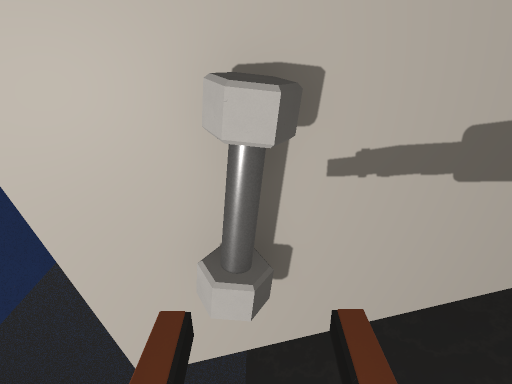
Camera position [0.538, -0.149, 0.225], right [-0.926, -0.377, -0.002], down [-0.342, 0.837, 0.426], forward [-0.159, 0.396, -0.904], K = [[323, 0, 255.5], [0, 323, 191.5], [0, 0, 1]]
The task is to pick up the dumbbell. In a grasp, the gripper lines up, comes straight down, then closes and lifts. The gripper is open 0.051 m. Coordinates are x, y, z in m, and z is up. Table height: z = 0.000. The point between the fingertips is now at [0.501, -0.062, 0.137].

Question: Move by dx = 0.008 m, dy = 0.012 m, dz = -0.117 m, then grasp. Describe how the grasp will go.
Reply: It's held firmly, and lifts cleanly.

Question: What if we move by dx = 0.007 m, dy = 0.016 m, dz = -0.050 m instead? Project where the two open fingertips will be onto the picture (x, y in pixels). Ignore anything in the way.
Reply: [187, 264] and [284, 263]

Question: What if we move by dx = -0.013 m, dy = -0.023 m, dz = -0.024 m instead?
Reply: [248, 249] and [371, 247]

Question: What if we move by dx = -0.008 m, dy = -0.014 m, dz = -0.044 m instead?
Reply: [232, 234] and [338, 233]

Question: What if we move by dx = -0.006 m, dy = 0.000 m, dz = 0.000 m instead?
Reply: [208, 327] and [344, 326]
